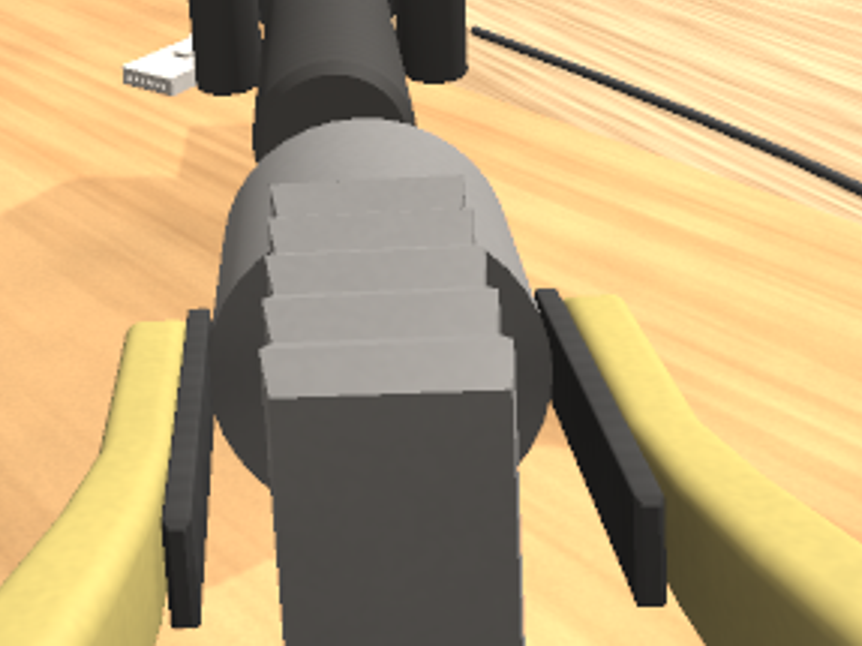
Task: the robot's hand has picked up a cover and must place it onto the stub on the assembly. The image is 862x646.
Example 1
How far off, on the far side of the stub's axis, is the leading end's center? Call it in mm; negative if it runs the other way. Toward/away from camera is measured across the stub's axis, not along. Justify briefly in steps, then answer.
Leading end at [365, 251], stub at [335, 143]
Gap along the axis ≈ 27.2 mm
Pushed straight on, it lands at [353, 133]
Its miss has a component of 9.2 px toward the camera
Scale that way ≈ 9.0 px/mm
Offset = 9.2 / 9.0 = 1.0 mm
Answer: -1.0
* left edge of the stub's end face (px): [262, 148]
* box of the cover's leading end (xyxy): [223, 117, 508, 379]
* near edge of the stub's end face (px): [329, 74]
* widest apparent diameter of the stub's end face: 146 px
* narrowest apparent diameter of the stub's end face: 136 px
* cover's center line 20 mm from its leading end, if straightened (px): [379, 384]
